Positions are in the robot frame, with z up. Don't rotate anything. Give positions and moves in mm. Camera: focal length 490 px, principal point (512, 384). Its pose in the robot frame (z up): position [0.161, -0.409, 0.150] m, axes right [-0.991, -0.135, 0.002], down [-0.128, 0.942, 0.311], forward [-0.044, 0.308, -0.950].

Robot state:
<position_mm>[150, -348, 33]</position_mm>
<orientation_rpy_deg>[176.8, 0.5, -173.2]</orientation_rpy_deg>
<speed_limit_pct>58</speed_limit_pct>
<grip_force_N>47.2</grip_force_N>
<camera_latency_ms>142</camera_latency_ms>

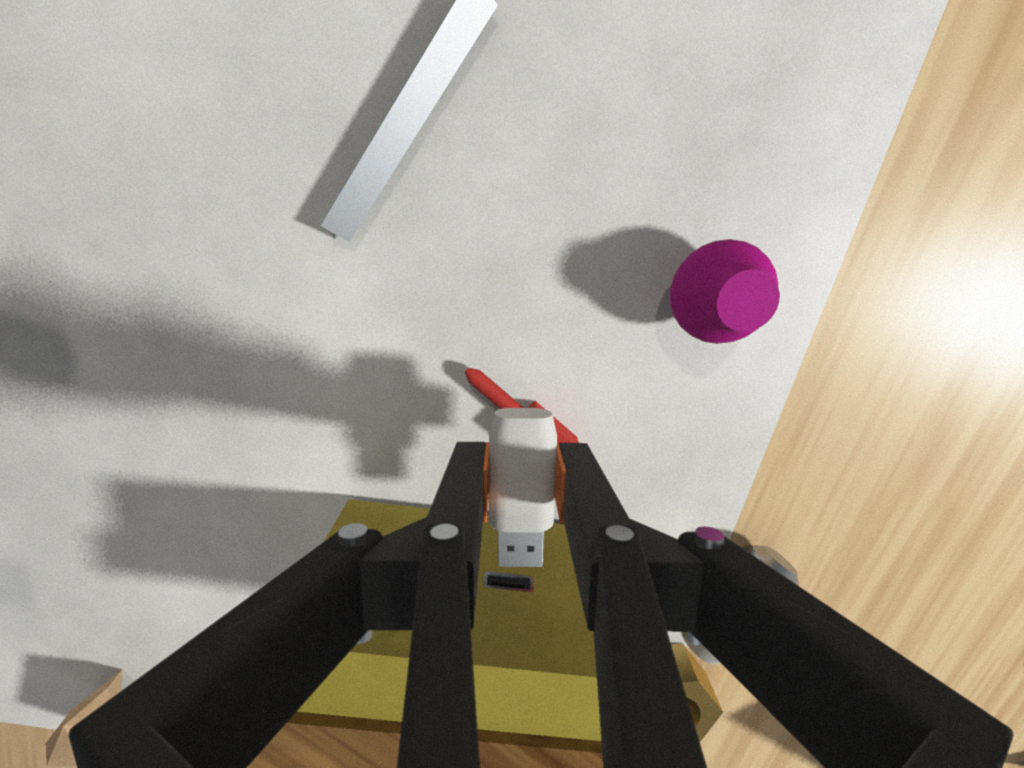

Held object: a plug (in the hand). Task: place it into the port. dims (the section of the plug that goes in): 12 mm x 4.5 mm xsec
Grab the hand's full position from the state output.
[150, -348, 33]
